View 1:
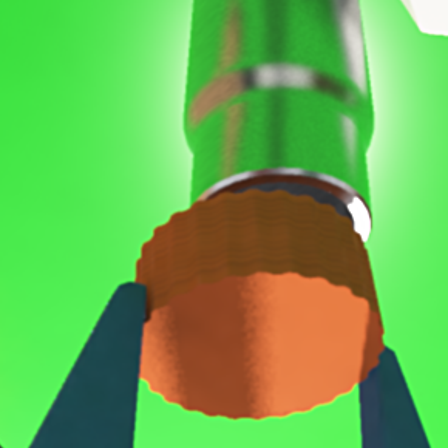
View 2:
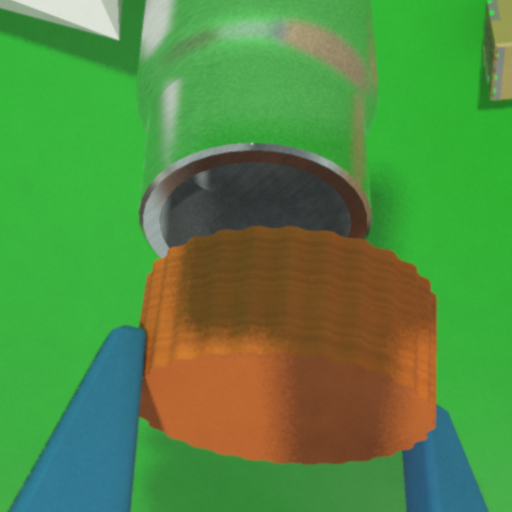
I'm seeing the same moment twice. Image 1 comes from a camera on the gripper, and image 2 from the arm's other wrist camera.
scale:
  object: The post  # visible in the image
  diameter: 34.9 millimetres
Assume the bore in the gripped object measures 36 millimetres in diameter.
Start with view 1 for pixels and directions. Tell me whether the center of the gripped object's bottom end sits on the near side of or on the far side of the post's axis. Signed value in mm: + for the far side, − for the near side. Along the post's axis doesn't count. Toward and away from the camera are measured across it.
-2.7

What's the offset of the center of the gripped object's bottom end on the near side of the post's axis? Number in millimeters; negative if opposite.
+2.7

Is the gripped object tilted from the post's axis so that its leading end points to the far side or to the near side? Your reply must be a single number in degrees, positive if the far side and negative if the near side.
+8

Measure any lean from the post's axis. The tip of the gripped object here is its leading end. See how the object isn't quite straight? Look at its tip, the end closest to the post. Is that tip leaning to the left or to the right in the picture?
Left
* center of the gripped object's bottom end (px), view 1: [252, 274]
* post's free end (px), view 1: [280, 230]
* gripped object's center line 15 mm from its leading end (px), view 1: [258, 342]
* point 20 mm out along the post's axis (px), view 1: [281, 322]
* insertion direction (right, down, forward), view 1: [0.03, -0.82, 0.58]
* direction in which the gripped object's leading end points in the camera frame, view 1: [-0.04, -0.73, 0.68]
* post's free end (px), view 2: [254, 226]
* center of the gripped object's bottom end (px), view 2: [289, 301]
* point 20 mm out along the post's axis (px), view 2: [252, 339]
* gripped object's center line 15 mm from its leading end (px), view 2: [281, 397]
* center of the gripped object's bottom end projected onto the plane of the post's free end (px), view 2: [289, 237]
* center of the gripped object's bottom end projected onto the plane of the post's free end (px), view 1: [253, 221]
